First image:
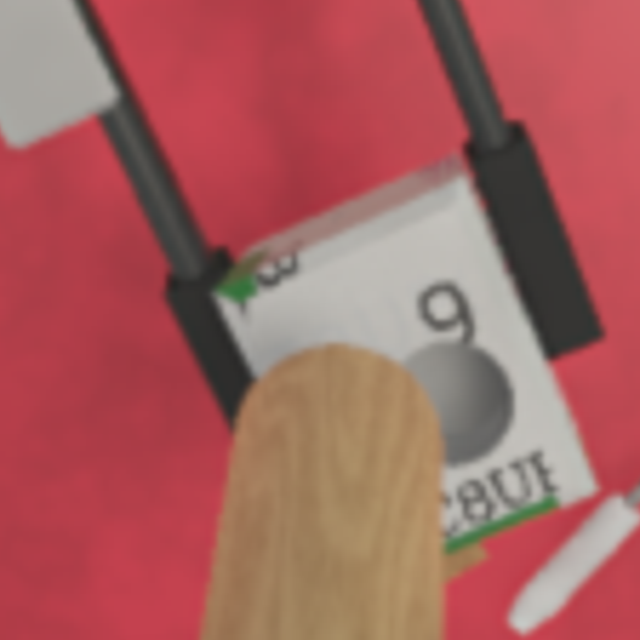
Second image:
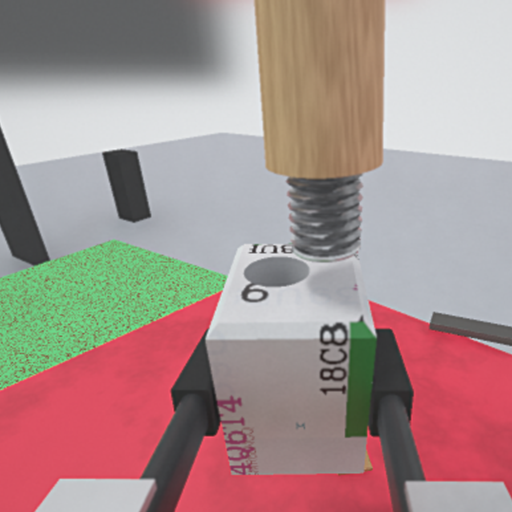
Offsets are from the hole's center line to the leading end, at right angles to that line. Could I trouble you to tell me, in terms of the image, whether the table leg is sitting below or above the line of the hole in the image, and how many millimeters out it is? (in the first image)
Above, 0.8 mm
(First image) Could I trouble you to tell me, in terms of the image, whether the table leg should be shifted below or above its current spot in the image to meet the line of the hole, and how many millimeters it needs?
Below, 0.8 mm
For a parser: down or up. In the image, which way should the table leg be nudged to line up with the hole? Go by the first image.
down
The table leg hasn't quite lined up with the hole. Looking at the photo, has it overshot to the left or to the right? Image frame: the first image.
It has overshot to the left.
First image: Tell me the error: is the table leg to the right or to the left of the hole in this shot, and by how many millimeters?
To the left, 13.6 millimeters
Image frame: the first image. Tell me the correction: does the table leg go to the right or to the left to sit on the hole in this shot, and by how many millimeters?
To the right, 13.6 millimeters
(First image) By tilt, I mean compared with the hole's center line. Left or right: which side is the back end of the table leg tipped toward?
Right
